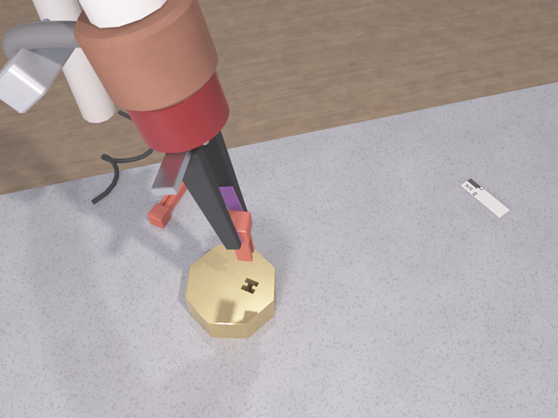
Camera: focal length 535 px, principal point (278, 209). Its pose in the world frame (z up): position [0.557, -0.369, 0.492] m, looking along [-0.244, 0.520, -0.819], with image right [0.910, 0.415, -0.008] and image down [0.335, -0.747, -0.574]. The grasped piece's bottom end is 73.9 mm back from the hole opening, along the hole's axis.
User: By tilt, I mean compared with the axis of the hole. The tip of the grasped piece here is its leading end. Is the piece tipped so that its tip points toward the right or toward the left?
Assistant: Its tip points toward the right.
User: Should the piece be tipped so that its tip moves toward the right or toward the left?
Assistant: Its tip should move toward the left.
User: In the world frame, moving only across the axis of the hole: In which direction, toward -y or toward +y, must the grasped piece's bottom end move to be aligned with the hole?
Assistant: +y
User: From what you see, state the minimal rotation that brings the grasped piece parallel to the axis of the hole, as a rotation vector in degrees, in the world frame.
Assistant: [-7, 0, 0]
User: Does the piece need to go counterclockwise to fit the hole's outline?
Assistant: No
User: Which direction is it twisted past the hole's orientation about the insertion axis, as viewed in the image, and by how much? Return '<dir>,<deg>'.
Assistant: counterclockwise,17
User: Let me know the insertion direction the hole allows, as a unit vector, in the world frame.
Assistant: [0.00, 0.00, -1.00]
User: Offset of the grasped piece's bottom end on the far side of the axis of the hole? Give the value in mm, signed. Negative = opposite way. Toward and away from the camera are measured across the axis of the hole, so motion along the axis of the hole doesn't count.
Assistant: -9.1
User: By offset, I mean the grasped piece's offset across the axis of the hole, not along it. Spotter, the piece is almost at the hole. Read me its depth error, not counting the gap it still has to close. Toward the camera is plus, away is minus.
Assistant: +9.1 mm
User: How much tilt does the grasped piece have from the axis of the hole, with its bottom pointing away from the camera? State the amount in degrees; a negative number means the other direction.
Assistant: 6
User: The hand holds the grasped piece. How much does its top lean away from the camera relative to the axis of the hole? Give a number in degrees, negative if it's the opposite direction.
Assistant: -6
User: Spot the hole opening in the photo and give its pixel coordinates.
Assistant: (249, 285)
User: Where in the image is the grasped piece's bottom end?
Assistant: (246, 254)
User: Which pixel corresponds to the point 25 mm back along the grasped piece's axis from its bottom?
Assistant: (242, 241)
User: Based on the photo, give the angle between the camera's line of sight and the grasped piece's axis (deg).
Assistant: 25
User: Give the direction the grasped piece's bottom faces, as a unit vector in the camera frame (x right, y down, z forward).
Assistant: [0.06, 0.48, 0.87]
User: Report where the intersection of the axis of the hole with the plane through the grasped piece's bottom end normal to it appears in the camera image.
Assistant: (245, 245)
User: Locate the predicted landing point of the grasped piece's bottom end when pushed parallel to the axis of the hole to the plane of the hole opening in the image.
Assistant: (250, 294)
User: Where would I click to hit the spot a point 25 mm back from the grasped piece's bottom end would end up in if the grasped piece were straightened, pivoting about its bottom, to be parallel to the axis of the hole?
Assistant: (244, 238)
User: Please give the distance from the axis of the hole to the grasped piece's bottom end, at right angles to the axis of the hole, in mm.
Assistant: 9.1
